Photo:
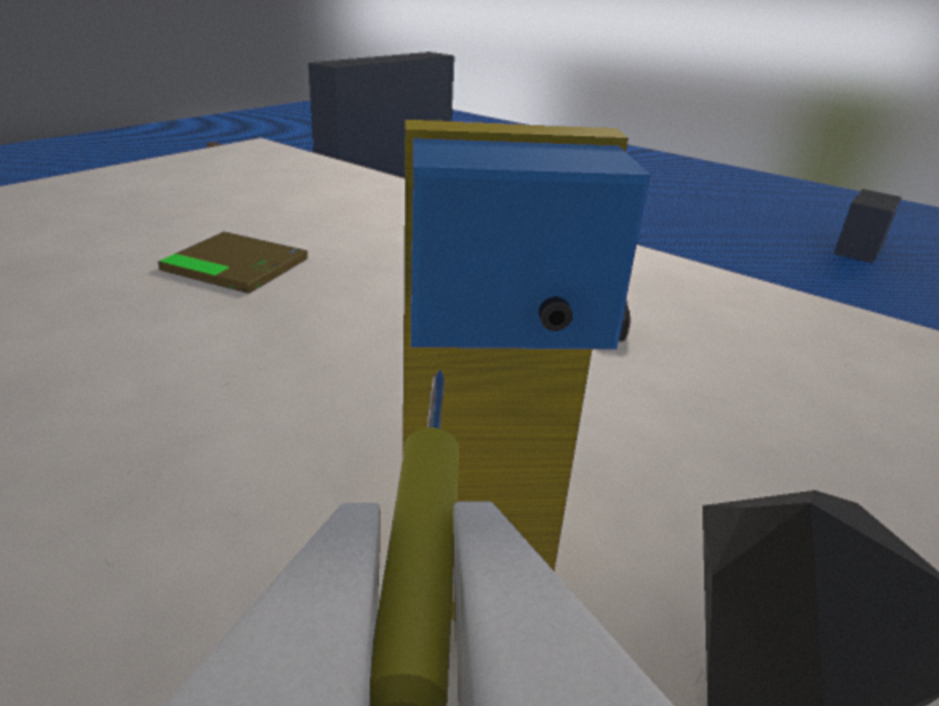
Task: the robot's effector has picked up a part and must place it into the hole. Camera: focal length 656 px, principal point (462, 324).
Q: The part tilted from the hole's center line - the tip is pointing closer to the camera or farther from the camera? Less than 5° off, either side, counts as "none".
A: none

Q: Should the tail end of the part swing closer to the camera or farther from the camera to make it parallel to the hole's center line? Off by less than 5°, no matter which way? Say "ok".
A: ok
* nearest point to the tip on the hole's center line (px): (565, 337)
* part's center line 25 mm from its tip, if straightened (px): (444, 447)
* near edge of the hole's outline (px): (555, 310)

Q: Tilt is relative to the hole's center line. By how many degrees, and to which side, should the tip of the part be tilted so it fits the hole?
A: 5° to the left

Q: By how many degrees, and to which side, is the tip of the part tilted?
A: 5° to the right
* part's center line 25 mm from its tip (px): (432, 446)
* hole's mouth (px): (557, 317)

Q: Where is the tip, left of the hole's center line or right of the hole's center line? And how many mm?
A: 26.9 mm left

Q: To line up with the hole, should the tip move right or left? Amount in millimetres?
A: 26.9 mm right
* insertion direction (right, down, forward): [-0.06, -0.48, 0.87]

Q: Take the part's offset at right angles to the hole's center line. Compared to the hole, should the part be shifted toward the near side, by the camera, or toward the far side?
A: Toward the near side, 1.3 mm.

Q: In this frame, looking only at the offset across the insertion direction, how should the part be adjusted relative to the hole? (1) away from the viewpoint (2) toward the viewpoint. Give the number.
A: 2
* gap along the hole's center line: 8.7 mm
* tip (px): (440, 370)
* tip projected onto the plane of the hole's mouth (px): (438, 349)
